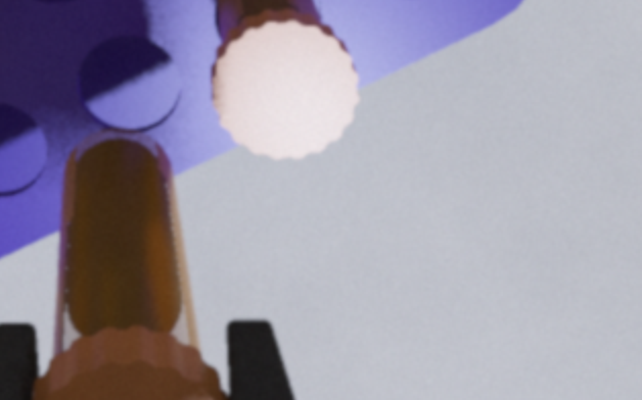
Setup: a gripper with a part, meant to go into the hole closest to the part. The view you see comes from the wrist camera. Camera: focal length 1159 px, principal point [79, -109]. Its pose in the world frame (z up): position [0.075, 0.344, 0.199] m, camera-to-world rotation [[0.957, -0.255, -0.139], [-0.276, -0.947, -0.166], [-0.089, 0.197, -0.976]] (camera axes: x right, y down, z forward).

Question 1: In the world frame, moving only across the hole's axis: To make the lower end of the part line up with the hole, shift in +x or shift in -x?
+x

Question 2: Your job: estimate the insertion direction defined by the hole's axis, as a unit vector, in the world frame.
[0.00, 0.00, -1.00]

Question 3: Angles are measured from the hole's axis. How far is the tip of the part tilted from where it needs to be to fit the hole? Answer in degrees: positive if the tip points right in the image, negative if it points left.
-4.3°

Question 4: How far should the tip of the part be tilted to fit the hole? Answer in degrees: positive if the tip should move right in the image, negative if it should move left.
+4.3°

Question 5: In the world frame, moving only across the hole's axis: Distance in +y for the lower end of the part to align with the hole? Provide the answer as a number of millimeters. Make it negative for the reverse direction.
2.4

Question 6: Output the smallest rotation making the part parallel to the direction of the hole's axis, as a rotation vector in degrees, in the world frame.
[-1, -4, 0]

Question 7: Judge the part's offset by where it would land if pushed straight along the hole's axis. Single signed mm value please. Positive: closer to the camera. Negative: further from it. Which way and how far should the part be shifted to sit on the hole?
2.5

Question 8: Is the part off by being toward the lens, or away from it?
Away from the lens, 2.5 mm.

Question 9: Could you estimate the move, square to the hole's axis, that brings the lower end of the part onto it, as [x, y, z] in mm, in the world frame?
[0.8, 2.4, 0.0]
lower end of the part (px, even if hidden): [118, 176]
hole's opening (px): [129, 85]
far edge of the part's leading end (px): [112, 222]
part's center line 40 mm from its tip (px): [126, 354]
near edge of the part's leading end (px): [124, 130]
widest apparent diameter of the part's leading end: 99 px
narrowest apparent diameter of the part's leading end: 92 px
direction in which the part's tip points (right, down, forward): [0.01, -0.19, 0.98]
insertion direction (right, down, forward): [0.09, -0.20, 0.98]

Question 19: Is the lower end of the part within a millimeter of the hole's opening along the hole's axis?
no
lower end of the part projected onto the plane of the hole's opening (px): [128, 100]
